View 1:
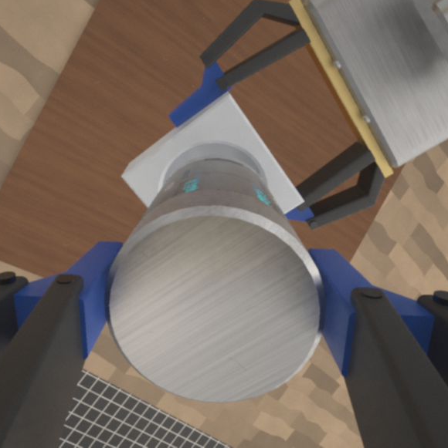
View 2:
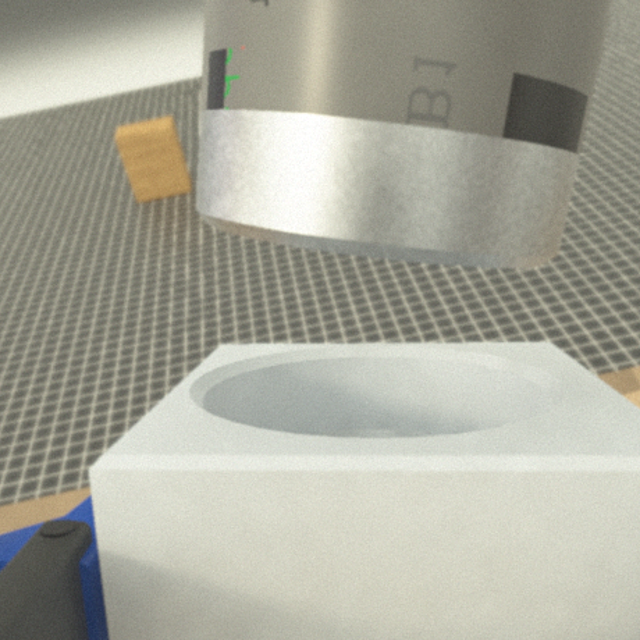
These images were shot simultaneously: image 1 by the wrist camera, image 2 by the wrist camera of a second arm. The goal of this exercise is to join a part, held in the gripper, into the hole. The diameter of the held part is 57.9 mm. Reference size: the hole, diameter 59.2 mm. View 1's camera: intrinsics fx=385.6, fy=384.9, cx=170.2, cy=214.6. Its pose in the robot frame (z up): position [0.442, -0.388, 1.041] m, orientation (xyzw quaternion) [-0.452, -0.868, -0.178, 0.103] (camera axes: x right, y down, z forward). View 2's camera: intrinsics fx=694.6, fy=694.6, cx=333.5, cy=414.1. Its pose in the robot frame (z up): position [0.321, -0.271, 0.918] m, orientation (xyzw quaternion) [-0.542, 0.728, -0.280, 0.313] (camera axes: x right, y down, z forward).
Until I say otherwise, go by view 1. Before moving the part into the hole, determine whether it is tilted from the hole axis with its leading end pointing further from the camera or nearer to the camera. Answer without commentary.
further

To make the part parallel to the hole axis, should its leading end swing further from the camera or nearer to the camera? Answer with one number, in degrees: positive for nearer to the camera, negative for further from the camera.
7

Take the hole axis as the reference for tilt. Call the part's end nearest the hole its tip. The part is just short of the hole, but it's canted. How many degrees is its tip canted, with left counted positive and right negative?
-2°

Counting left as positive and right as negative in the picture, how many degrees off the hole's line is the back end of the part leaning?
2°
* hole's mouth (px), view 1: (212, 194)
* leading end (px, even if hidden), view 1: (214, 209)
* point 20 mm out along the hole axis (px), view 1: (213, 207)
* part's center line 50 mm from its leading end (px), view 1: (213, 242)
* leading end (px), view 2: (375, 240)
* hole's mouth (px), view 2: (374, 380)
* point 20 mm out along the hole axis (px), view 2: (374, 262)
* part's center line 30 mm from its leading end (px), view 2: (401, 35)
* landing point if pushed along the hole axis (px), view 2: (375, 380)
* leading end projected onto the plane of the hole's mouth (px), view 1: (212, 194)
